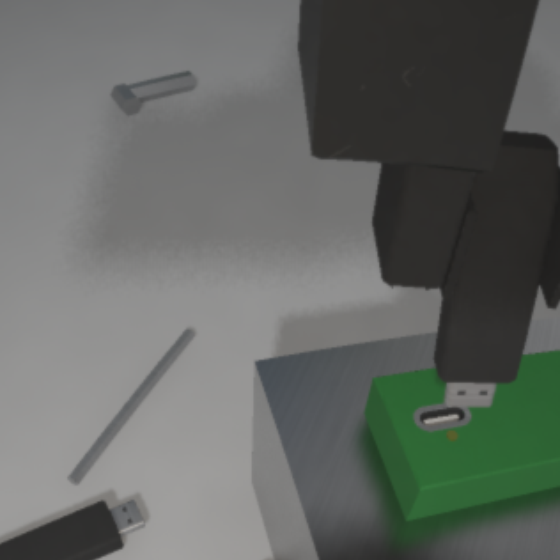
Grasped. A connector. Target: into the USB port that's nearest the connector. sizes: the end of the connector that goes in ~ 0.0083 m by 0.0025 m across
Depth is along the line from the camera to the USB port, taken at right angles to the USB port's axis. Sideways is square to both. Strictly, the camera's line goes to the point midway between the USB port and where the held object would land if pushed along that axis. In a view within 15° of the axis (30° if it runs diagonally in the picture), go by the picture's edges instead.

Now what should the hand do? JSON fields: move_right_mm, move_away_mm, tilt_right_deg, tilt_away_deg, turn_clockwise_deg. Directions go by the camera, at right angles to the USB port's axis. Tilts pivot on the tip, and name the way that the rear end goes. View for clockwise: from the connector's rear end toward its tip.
{"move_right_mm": -3.0, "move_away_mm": 3.2, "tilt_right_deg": 9, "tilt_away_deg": -7, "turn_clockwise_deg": -15}
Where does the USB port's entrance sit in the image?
(442, 416)
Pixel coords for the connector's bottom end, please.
(467, 402)
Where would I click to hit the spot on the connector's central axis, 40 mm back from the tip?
(508, 179)
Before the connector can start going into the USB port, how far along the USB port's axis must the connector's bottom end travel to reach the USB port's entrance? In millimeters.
10.0 mm
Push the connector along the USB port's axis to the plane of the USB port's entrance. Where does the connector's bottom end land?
(452, 436)
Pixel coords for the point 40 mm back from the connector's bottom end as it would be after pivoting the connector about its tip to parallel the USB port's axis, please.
(547, 210)
